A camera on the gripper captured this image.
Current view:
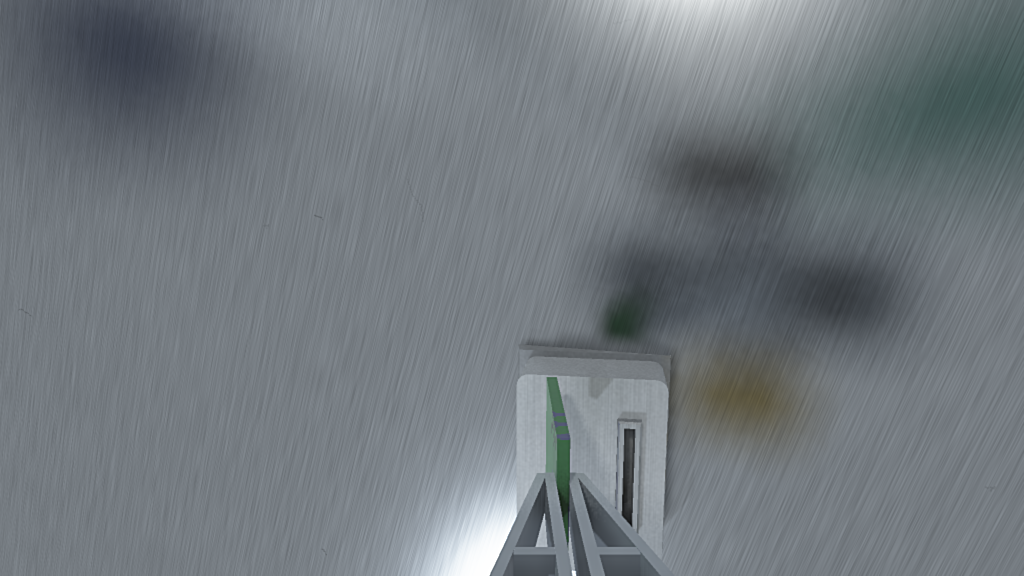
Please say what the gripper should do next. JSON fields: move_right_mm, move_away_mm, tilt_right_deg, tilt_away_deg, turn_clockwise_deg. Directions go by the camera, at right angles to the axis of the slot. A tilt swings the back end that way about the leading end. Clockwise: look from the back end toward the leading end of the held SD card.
{"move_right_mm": 17.4, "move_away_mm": 14.4, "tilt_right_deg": -9, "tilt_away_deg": 0, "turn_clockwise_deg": 0}
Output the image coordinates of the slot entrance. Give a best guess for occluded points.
[628, 479]
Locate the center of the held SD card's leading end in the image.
[551, 432]
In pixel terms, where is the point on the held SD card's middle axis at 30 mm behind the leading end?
[561, 503]
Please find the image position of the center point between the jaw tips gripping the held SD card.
[560, 489]
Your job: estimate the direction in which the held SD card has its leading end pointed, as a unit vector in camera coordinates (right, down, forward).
[0.00, -0.17, 0.99]
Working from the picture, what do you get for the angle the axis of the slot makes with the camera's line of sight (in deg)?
26°
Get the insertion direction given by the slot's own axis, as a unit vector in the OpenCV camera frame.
[0.15, -0.16, 0.97]
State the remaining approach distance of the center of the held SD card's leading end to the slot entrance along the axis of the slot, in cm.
1.28 cm
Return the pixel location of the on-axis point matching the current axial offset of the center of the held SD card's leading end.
[629, 507]
